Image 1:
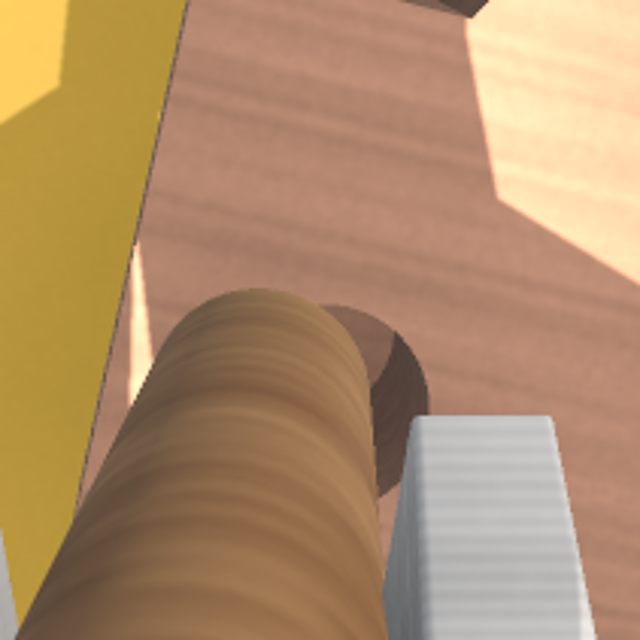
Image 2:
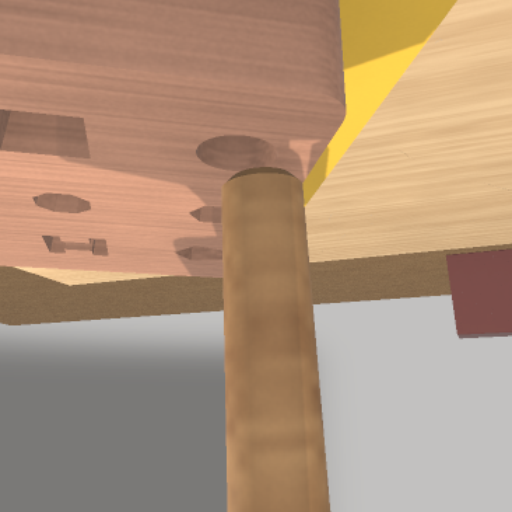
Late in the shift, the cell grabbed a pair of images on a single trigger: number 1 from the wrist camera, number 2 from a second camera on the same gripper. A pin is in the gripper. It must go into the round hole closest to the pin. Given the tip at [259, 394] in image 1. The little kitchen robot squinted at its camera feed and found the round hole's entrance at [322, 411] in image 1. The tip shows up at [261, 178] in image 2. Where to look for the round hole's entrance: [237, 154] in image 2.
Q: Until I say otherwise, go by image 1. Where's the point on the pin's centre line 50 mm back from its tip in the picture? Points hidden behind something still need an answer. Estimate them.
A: [214, 627]

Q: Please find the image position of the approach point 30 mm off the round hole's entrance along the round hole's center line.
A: [355, 555]

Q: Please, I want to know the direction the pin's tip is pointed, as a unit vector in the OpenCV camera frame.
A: [0.03, -0.29, 0.96]

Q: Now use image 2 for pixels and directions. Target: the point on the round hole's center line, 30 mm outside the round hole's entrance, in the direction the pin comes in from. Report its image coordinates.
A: [229, 353]

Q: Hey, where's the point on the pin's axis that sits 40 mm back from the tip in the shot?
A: [276, 467]

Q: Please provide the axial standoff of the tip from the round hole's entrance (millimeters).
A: 3.4 mm

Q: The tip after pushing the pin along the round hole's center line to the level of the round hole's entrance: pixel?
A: [262, 159]

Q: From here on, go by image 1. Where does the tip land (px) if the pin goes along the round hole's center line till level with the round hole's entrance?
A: [258, 382]

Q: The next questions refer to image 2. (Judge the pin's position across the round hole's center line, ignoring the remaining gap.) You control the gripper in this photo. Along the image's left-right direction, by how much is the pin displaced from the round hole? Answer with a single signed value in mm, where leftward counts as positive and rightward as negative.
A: -4.0 mm

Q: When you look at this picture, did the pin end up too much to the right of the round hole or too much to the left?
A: right

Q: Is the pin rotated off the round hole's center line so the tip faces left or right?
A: left

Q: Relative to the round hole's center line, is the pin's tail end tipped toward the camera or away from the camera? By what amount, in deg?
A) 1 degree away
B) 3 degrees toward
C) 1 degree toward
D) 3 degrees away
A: D

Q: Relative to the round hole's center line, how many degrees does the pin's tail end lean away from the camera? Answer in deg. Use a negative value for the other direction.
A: 3

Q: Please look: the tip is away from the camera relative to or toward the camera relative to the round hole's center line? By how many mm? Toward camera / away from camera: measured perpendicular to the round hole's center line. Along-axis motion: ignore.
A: away, 1.5 mm

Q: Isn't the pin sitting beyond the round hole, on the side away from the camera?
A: Yes

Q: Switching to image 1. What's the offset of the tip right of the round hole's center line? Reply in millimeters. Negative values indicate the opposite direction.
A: -3.9

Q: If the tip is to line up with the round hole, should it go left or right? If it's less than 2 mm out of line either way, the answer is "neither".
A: right

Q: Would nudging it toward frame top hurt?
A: Yes

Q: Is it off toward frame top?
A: Yes

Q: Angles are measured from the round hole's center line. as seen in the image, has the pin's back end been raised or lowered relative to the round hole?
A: it's been raised.
